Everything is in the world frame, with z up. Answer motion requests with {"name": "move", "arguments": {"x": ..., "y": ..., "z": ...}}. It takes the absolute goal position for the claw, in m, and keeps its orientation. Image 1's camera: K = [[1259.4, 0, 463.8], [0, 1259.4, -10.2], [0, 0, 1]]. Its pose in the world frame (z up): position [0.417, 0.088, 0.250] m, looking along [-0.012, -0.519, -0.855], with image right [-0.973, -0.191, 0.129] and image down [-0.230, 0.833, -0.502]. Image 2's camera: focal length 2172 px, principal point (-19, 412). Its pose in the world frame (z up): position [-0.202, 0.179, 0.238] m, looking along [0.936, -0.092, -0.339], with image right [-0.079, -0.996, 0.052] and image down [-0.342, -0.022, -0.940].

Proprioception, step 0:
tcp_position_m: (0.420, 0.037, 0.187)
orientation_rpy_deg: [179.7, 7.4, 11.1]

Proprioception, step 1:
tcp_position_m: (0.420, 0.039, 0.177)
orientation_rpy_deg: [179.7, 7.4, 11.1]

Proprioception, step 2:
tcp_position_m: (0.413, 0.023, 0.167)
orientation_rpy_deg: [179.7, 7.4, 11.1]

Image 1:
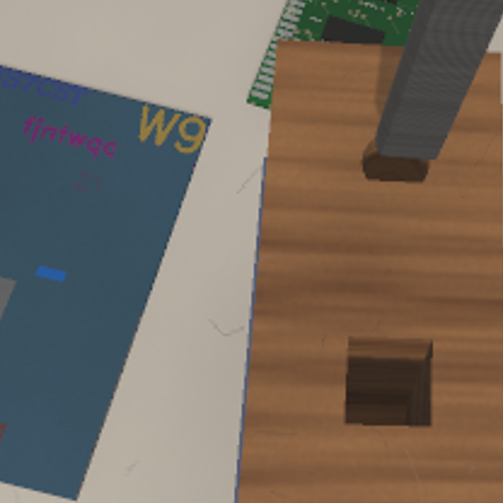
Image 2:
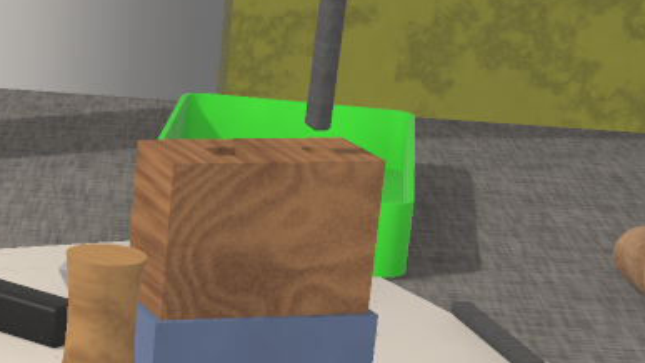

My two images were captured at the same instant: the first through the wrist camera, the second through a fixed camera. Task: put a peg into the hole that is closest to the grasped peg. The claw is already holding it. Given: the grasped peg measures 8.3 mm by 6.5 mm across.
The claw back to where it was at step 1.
{"name": "move", "arguments": {"x": 0.420, "y": 0.039, "z": 0.177}}
